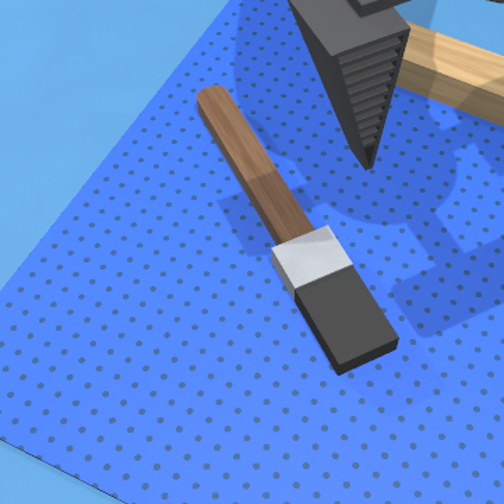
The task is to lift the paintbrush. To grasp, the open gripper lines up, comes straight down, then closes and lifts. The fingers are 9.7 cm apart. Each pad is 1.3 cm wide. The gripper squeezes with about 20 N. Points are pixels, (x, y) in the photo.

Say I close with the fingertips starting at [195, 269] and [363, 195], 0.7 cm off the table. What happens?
It's held firmly, and lifts cleanly.
